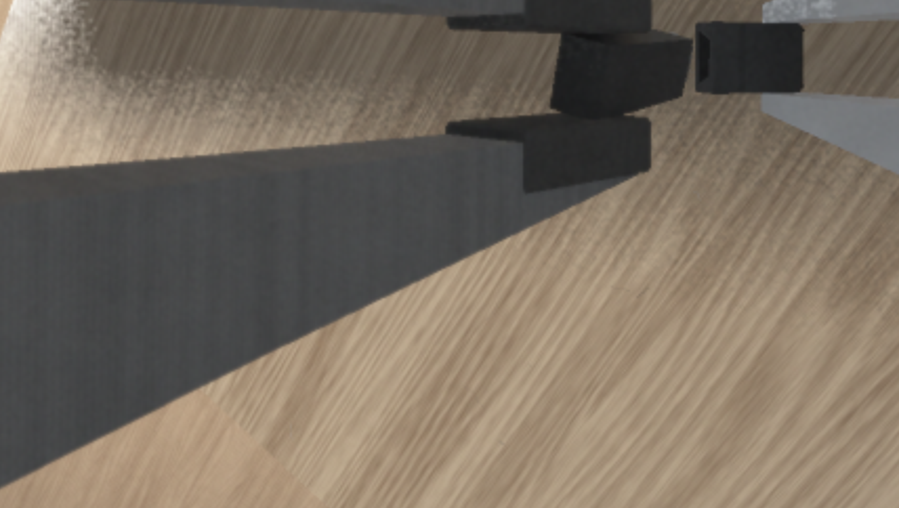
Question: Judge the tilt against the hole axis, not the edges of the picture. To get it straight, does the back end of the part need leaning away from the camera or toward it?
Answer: Away from the camera
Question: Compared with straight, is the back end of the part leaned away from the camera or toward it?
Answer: Toward the camera
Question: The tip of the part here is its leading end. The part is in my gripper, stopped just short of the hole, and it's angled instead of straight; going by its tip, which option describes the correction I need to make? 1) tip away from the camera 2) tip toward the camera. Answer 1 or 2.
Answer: 2
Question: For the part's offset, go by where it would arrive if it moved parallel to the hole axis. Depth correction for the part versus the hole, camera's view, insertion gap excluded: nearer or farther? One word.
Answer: farther
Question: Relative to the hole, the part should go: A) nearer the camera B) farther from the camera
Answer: B
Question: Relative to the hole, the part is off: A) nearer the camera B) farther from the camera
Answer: A
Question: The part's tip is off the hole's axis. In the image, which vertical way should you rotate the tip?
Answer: Down
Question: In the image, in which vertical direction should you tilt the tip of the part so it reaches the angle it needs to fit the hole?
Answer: Down
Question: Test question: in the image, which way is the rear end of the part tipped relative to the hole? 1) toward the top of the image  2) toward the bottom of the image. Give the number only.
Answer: 2
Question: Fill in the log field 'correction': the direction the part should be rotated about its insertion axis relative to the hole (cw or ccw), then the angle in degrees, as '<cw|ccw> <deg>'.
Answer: ccw 15
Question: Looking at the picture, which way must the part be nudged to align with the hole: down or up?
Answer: Up
